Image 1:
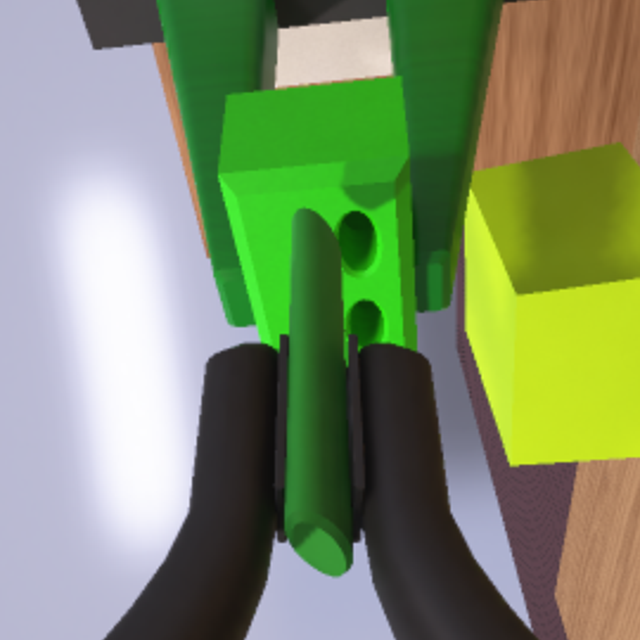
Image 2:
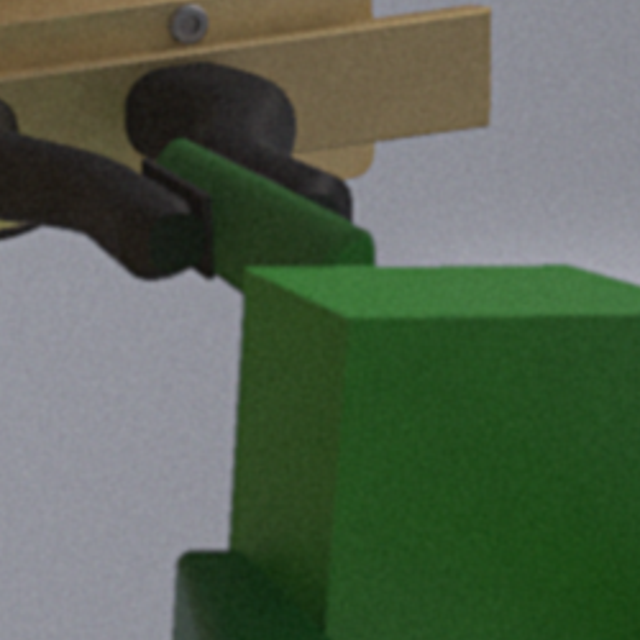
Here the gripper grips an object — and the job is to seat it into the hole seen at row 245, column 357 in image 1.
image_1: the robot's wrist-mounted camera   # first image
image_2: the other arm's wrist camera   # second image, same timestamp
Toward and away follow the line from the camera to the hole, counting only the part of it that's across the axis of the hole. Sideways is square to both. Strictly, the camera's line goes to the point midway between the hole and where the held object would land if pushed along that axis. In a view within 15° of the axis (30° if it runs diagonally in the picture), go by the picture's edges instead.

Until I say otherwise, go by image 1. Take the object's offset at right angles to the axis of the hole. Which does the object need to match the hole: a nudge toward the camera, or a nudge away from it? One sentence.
It needs a nudge away from the camera.

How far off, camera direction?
7.0 mm too close to the camera.

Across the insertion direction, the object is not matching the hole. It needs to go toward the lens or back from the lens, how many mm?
Back from the lens, 7.0 mm.

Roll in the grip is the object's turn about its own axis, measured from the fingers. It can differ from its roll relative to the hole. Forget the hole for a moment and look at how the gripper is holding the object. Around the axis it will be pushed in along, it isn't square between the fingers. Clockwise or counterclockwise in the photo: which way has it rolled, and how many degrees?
counterclockwise, 22 degrees

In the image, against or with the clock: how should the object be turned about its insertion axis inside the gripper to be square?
with the clock

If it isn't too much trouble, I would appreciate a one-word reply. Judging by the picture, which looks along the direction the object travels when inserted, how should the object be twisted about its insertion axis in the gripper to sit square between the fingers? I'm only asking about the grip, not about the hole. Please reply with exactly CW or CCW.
CW

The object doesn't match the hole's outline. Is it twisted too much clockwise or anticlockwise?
anticlockwise

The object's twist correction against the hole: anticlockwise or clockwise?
The twist correction is clockwise.

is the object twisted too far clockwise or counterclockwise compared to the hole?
counterclockwise

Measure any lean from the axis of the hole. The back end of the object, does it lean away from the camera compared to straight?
No

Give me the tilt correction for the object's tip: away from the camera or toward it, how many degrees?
Toward the camera, 5°

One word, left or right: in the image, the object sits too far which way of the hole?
left

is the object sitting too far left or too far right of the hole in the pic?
too far left
